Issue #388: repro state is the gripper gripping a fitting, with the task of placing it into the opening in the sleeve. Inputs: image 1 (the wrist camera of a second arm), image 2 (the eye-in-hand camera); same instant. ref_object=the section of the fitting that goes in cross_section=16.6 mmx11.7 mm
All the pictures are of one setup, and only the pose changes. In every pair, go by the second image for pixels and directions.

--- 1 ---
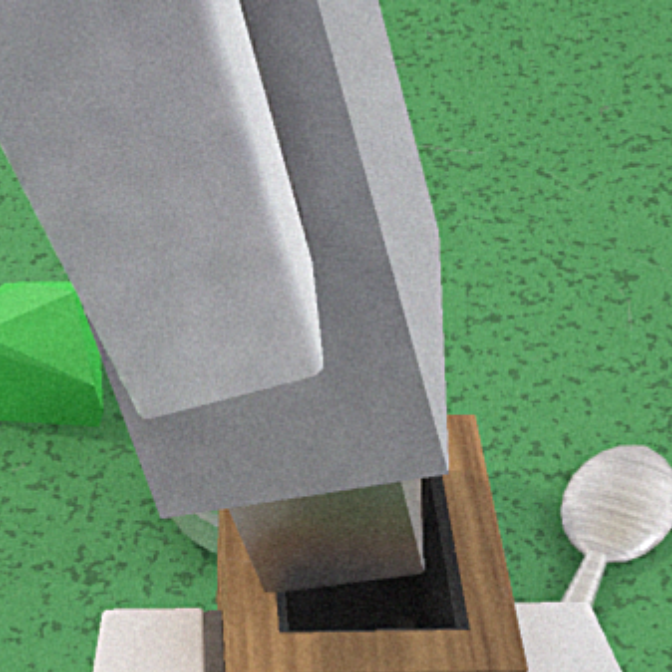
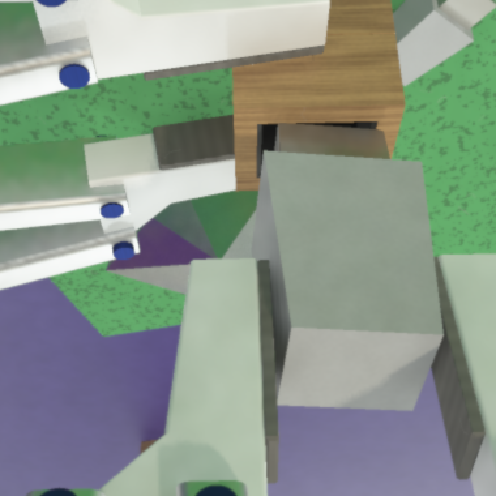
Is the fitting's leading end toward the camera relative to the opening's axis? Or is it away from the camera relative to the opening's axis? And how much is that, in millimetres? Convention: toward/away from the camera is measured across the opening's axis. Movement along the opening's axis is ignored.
toward, 1.1 mm
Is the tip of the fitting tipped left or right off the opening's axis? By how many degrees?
left, 2°
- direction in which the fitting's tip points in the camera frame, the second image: [-0.02, -0.74, 0.68]

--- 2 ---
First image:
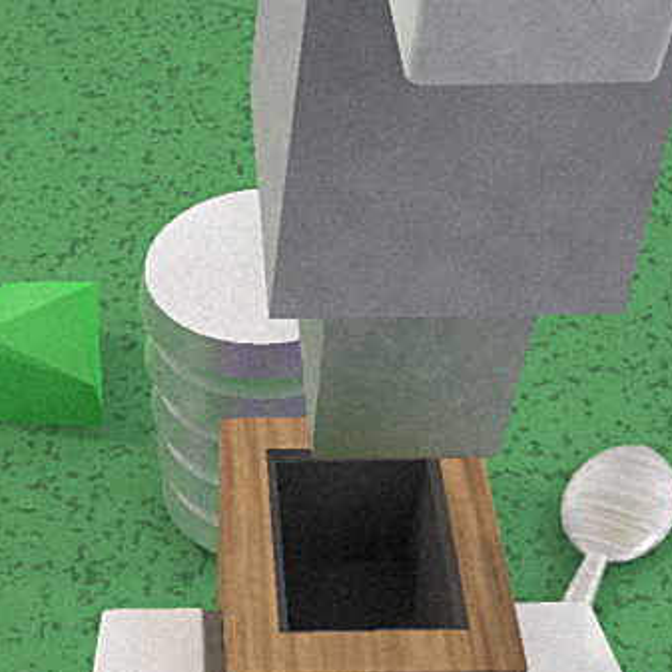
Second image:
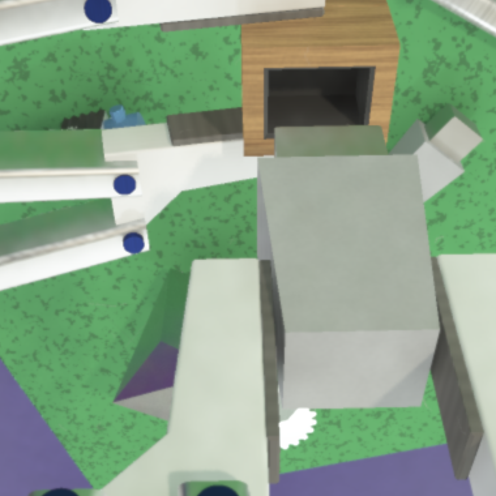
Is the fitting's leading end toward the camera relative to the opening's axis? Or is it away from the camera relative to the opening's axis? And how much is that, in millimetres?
0.0 mm
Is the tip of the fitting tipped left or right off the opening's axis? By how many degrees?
0°
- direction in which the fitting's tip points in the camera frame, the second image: [-0.02, -0.74, 0.68]
